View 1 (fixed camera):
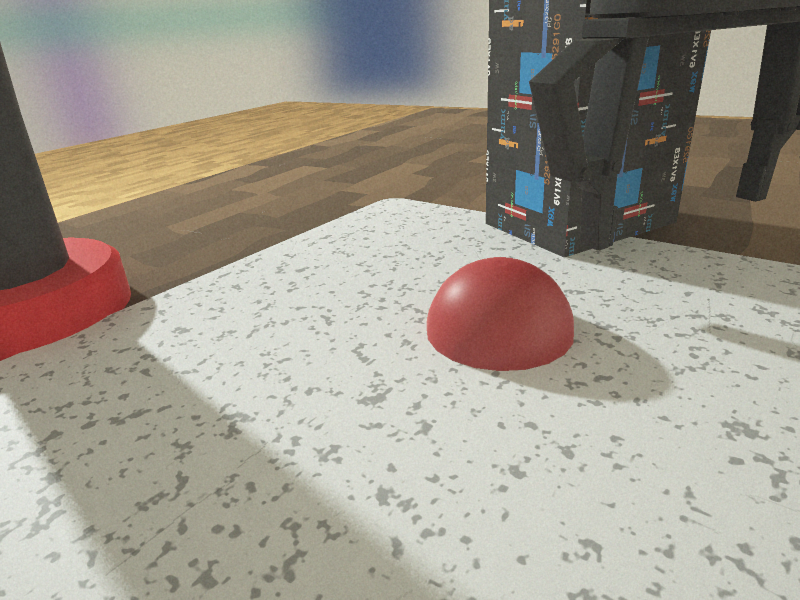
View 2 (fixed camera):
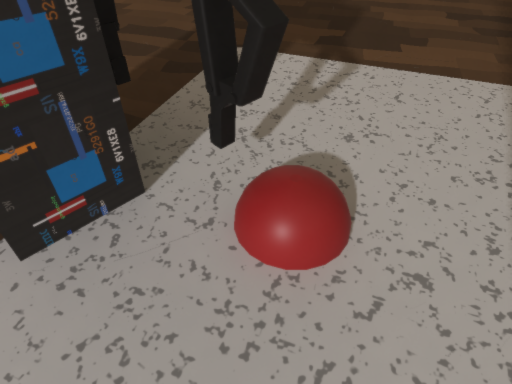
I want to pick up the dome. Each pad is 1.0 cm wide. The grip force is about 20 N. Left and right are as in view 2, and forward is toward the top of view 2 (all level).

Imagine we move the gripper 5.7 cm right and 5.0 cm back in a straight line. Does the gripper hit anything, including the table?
Yes.
